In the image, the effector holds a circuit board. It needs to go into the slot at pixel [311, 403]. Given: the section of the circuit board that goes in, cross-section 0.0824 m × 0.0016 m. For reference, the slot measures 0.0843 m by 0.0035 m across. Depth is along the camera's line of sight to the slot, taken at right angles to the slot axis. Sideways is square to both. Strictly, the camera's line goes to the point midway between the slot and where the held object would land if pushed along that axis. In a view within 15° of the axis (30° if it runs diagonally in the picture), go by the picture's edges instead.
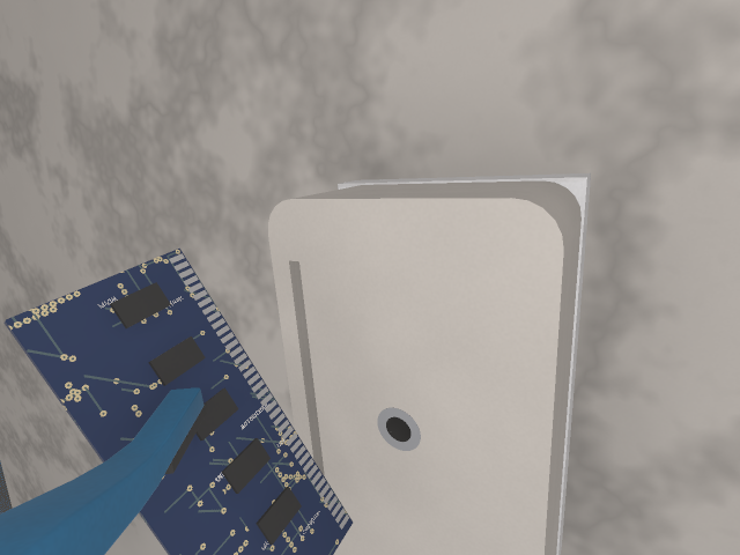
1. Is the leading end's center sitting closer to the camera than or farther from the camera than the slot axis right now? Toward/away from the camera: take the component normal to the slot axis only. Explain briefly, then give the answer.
Leading end at (269, 391), slot at (311, 403)
Gap along the axis ≈ 14.9 mm
Pushed straight in, it lands at (306, 365)
Its miss has a component of 18.7 px closer to the camera
Scale that way ≈ 2.37 px/mm
Offset = 18.7 / 2.37 = 7.9 mm
Answer: Closer
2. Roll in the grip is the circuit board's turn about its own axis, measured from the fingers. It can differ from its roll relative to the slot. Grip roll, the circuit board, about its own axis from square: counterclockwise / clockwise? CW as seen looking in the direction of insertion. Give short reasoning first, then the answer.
Across its leading end, its midline runs from (183, 255) to (347, 516)
Square in the fingers, that would run from (228, 243) to (299, 503)
So it's rolled about 26° counterclockwise
Answer: Counterclockwise
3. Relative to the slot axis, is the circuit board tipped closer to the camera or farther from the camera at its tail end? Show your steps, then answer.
Leading end at (269, 391)
30 mm back along its center line: (165, 485)
If it were straight, that would be at (160, 470)
The difference has a component of 6.0 px farther from the camera
At about 2.28 px/mm, that's 6.0 / 2.28 = 2.6 mm
Its tail end leans asin(2.6 / 30) = 5° that way, so its leading end points closer to the camera
Answer: Farther
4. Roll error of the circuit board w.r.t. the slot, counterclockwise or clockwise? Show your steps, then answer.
Across its leading end, its midline runs from (183, 255) to (347, 516)
Matched to the slot, that would run from (228, 244) to (299, 503)
So it's rolled about 26° counterclockwise
Answer: Counterclockwise
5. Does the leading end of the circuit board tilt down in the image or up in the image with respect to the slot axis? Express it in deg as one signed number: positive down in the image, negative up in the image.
-5
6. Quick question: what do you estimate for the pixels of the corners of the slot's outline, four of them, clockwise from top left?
(288, 261), (299, 262), (329, 521), (320, 517)
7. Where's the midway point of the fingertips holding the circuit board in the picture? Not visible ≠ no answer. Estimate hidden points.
(205, 461)
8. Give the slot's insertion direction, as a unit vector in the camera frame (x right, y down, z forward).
[0.51, -0.28, 0.82]
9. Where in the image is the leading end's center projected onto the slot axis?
(275, 433)
